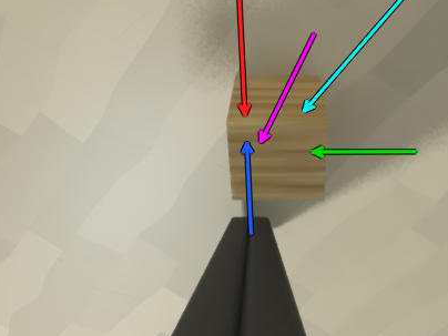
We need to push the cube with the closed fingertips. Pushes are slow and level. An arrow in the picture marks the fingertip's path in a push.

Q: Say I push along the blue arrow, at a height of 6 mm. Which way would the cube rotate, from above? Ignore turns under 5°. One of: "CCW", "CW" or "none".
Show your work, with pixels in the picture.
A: The push goes from (251, 233) to (246, 143).
In the picture, it goes mostly up.
The center of mass is at (277, 135). Projected to the push's height, it's at (277, 122).
The push's line passes left of the center of mass.
Pushing up, left of the center of mass, turns it clockwise.
Answer: CW
